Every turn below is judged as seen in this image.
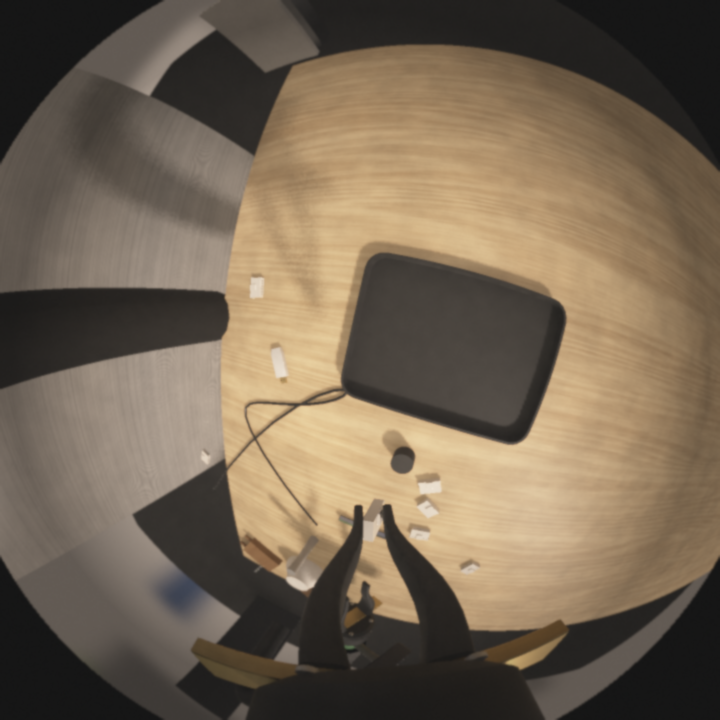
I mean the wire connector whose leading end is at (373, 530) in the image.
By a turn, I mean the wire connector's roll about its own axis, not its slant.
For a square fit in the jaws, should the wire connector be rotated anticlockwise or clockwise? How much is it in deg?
18.4 degrees anticlockwise
